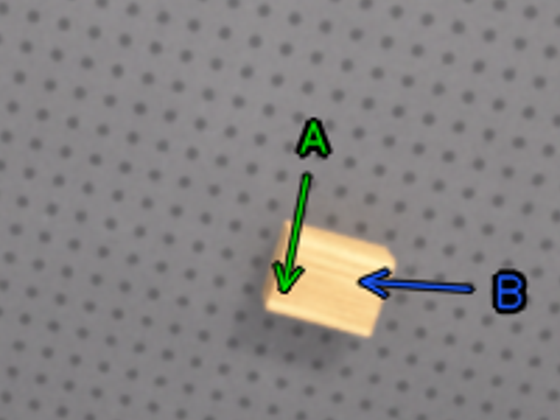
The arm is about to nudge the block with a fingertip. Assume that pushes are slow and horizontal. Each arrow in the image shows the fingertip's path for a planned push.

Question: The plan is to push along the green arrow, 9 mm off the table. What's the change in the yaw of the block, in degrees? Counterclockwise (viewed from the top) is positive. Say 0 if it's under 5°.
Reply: 52
